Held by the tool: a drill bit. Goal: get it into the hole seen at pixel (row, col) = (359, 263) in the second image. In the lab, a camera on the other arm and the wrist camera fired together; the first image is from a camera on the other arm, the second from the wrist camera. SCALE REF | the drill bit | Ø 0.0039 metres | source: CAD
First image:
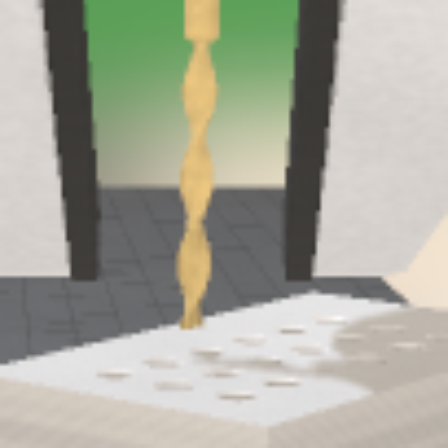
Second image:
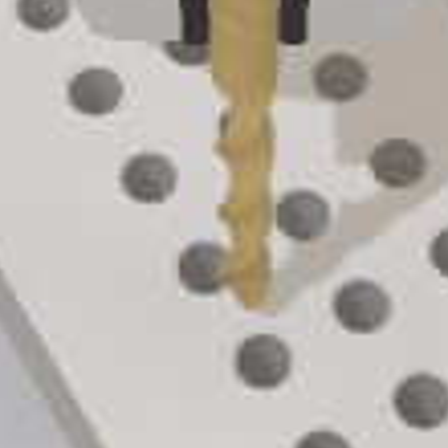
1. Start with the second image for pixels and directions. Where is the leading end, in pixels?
(244, 289)
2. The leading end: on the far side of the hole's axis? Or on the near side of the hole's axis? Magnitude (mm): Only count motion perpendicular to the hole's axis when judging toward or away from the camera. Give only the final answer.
4.0 mm to the far side
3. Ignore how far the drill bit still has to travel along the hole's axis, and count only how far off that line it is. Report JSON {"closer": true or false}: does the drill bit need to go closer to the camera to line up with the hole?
{"closer": true}
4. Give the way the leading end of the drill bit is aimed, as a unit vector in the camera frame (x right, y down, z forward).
[0.00, 0.42, 0.91]
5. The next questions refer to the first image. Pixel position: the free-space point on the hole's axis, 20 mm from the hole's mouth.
(163, 185)
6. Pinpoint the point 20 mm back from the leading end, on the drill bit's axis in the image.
(197, 150)
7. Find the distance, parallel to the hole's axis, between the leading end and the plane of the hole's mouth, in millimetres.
3.6 mm
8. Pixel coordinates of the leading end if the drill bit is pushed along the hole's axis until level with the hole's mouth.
(191, 357)
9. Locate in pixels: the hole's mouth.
(163, 362)
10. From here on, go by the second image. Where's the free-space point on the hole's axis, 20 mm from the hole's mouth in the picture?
(269, 257)
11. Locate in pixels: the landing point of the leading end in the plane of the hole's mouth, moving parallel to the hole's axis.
(243, 306)
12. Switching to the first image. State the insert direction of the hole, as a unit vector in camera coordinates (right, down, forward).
[-0.01, 0.97, 0.24]
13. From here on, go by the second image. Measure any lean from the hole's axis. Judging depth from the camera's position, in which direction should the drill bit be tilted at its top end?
Toward the camera's position
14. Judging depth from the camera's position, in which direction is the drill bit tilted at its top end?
Away from the camera's position
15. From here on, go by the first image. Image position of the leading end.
(191, 326)
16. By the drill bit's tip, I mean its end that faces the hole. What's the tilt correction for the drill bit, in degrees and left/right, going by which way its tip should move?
2° right
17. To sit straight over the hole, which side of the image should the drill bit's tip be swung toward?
Right
